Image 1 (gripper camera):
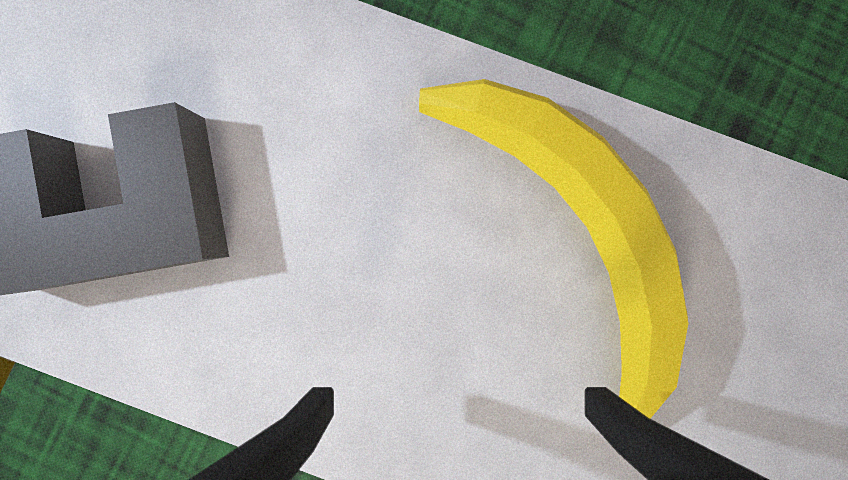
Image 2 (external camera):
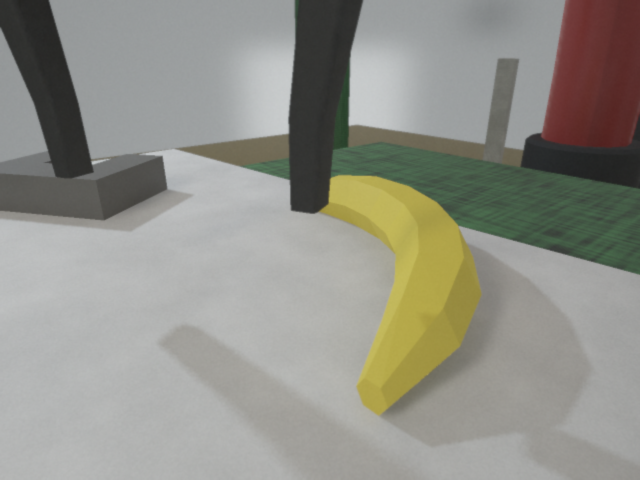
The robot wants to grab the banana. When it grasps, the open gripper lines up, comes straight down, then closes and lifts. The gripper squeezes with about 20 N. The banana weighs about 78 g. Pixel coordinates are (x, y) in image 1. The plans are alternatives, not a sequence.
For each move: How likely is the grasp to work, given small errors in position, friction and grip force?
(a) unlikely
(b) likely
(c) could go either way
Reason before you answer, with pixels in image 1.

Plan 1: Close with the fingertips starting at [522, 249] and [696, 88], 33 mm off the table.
Way in: clear.
Between the pads: nothing. They close 7 mm short of it.
Answer: a

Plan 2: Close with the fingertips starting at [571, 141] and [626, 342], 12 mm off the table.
Way in: a finger hits the banana at [588, 131].
Answer: a
